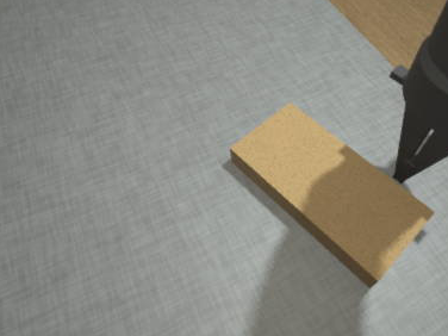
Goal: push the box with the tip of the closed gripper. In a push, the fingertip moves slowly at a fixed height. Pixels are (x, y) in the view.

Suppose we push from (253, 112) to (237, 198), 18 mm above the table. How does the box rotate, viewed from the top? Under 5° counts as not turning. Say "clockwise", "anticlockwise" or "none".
anticlockwise
